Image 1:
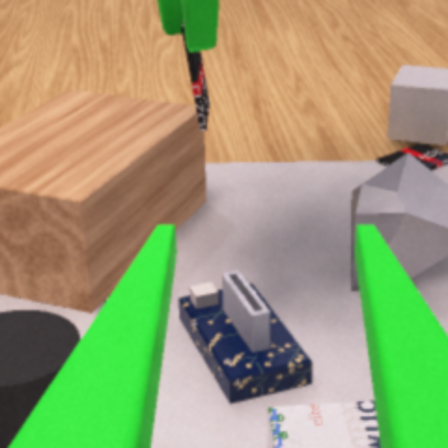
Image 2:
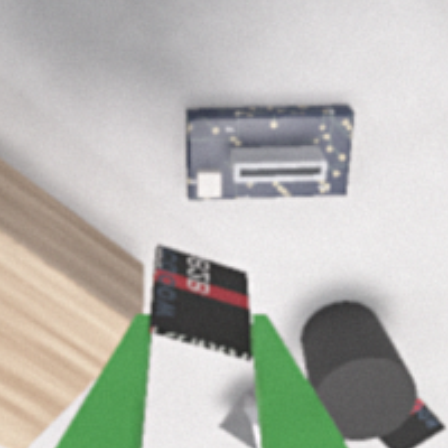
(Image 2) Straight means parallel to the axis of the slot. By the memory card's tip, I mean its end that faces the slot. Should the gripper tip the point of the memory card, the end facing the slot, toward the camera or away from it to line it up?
Away from it
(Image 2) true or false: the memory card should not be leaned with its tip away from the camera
false
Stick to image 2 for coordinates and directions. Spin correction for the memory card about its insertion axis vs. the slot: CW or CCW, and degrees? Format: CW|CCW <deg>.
CCW 21
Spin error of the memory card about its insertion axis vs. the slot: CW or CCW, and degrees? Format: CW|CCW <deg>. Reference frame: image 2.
CW 21
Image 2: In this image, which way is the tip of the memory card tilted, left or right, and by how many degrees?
Right, 5 degrees
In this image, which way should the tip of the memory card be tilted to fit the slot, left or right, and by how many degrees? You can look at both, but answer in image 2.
Left, 5 degrees
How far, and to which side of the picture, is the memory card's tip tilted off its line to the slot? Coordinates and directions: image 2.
5° to the right
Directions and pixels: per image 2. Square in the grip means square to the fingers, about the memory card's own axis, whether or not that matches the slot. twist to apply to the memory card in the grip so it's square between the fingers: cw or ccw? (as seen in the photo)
ccw
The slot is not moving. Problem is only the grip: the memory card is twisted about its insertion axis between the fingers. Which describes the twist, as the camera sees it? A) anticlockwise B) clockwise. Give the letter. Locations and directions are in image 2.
B
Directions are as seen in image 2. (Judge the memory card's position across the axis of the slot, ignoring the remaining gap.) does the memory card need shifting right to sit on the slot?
yes
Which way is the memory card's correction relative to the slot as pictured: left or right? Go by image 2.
Right
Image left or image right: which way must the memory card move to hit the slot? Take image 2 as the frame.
Image right
